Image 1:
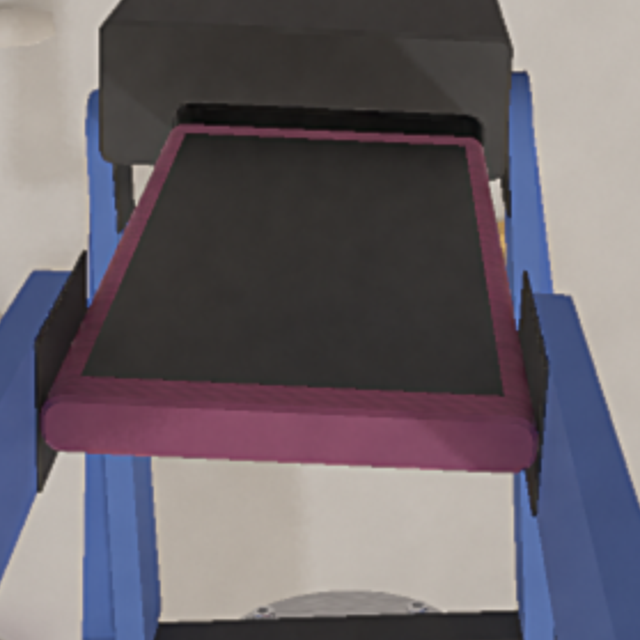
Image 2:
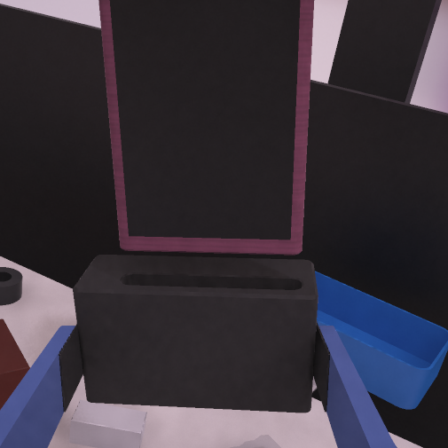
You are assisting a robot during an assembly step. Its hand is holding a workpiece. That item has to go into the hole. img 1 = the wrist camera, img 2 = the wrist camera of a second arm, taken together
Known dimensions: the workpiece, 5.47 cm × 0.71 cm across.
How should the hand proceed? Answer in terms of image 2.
It's lined up and straight, so push it straight in.
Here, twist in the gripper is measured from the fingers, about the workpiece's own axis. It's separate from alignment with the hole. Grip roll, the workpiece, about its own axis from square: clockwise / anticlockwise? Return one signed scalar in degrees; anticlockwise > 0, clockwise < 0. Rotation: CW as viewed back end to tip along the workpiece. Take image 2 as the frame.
0
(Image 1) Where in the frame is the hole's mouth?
(328, 130)
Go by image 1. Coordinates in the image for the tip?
(325, 149)
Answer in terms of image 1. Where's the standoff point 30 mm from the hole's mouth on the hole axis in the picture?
(320, 187)
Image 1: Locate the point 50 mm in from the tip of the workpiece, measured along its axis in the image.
(311, 261)
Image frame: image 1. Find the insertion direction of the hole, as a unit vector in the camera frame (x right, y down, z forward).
[0.02, -0.27, 0.96]
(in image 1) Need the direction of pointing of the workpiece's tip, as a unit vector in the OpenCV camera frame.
[0.02, -0.27, 0.96]
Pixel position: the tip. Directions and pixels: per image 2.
(210, 249)
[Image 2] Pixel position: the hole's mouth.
(210, 280)
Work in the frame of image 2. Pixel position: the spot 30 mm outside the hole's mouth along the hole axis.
(209, 187)
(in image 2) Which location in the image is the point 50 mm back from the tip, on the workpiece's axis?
(206, 76)
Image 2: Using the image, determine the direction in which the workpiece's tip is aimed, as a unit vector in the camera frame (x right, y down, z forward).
[0.01, 0.92, 0.40]
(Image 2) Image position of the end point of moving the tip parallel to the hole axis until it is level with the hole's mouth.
(210, 280)
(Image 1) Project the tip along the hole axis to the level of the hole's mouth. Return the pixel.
(328, 130)
